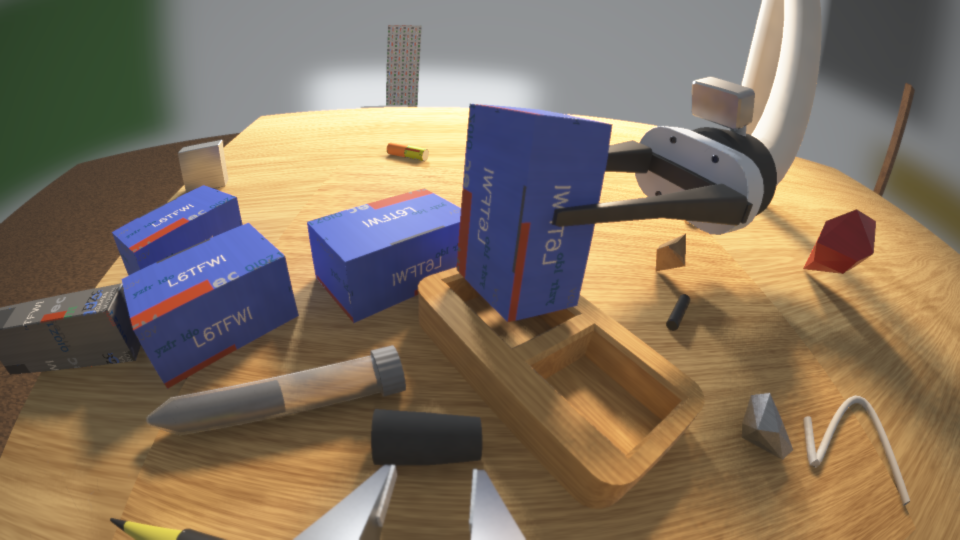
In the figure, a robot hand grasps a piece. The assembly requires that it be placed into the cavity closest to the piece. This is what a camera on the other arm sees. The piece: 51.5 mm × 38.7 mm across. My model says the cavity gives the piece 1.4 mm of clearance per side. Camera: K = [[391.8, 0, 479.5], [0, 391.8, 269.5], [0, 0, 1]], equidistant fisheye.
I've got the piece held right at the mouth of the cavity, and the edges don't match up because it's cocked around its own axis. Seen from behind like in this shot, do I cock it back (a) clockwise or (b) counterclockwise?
b
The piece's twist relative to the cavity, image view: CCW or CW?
CW
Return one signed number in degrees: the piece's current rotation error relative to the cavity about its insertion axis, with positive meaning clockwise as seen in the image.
9
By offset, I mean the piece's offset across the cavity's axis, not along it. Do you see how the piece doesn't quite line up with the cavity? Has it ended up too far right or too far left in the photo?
It's ended up too far right.
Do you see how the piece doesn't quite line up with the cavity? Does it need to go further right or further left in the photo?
It needs to go further left.
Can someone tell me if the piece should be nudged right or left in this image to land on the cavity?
It should be nudged left.
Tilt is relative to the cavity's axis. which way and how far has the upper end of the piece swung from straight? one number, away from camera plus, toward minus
+8°
